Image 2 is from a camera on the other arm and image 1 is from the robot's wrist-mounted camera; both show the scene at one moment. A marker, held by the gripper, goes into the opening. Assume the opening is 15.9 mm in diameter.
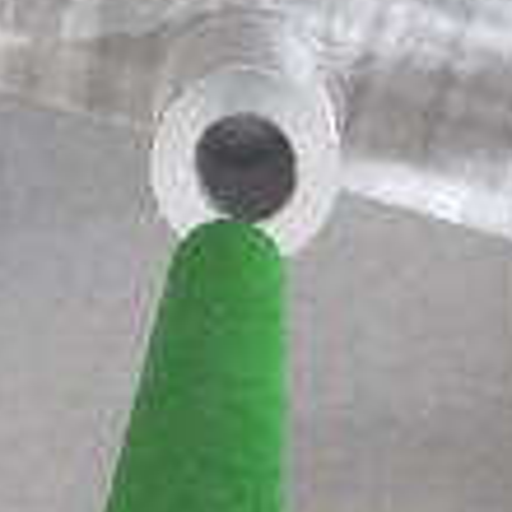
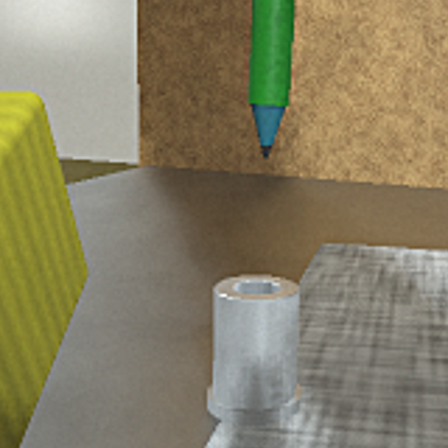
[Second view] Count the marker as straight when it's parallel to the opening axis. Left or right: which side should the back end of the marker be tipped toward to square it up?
Left
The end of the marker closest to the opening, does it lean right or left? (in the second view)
It leans left.
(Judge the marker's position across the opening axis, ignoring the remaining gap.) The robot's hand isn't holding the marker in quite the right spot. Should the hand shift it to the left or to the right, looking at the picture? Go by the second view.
It should shift it to the left.
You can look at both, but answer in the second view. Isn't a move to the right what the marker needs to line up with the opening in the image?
No
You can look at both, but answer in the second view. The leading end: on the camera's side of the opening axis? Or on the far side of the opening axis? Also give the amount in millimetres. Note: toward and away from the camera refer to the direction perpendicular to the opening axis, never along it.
Far side, 1 mm
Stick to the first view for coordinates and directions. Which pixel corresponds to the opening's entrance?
[244, 170]
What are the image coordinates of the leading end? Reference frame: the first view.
[233, 241]
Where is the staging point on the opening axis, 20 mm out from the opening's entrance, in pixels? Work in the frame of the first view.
[241, 205]
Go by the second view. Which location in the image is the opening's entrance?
[257, 287]
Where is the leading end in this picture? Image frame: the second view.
[265, 158]
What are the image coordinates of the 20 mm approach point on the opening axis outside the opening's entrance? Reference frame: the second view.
[258, 230]
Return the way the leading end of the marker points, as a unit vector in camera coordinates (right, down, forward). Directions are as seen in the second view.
[-0.07, 0.98, 0.17]
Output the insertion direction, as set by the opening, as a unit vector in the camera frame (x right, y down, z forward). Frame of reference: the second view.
[-0.04, 0.98, 0.19]
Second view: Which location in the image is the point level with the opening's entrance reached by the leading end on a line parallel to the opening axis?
[262, 286]
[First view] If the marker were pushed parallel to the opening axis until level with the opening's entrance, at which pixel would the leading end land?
[240, 157]
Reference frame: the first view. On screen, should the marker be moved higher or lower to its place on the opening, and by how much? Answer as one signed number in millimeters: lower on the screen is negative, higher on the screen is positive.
-2 mm
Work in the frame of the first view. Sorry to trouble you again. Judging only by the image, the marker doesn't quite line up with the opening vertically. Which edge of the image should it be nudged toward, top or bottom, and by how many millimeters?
Bottom, 2 mm
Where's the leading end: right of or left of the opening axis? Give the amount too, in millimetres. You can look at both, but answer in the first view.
0 mm
